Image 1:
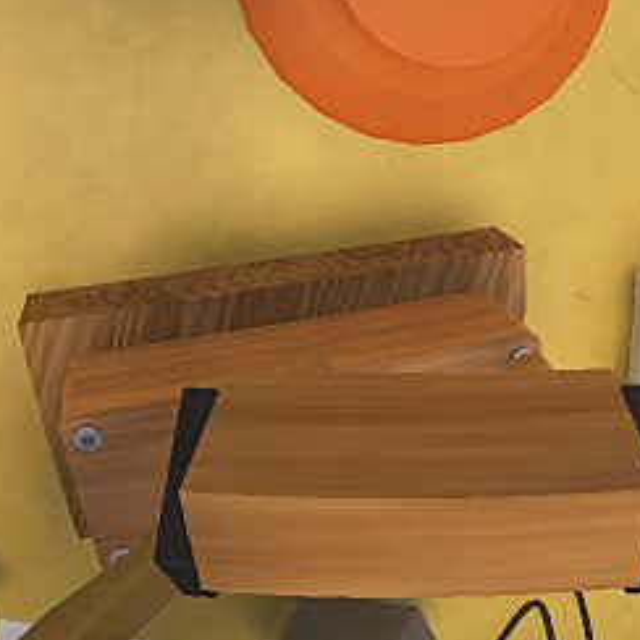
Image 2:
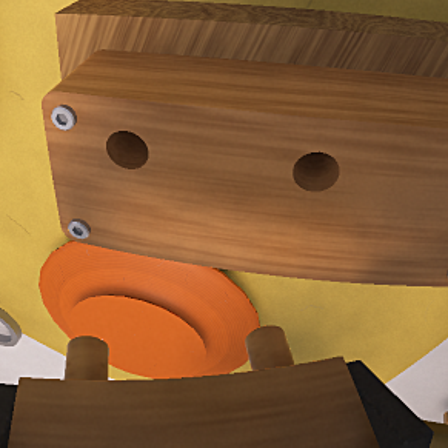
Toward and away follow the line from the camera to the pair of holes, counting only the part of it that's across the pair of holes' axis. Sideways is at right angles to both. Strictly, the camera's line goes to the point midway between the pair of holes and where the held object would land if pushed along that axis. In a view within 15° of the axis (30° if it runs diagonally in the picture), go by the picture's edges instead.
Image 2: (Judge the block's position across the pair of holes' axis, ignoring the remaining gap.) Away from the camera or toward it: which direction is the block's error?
Away from the camera.

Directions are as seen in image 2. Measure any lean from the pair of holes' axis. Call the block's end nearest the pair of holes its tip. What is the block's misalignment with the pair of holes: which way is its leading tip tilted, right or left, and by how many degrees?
Left, 19 degrees

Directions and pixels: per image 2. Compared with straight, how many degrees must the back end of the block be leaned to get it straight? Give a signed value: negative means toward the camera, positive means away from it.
+5°
